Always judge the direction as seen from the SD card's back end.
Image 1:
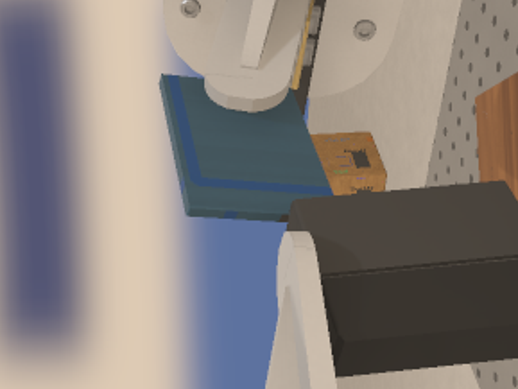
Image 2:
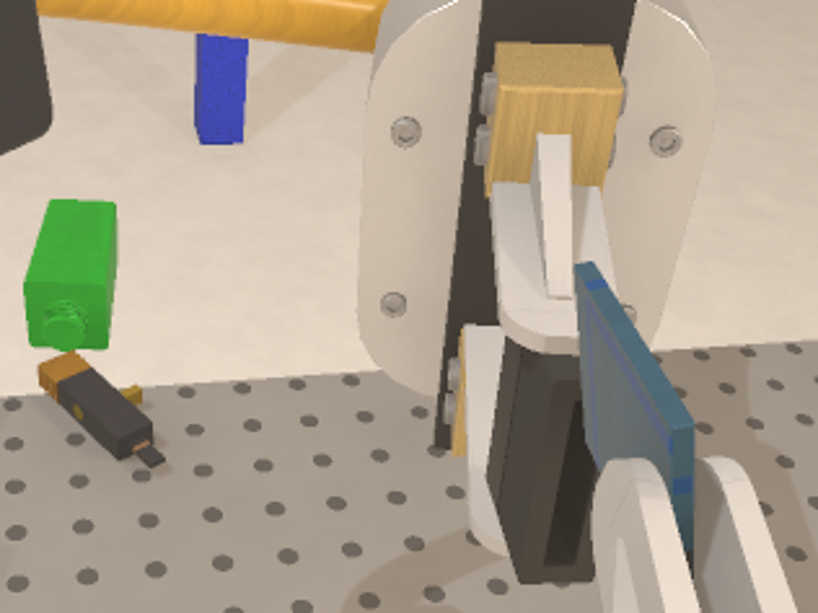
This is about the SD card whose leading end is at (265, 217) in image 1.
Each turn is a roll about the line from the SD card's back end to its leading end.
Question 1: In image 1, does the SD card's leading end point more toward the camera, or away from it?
Toward
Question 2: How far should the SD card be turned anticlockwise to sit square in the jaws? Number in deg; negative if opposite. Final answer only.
-13
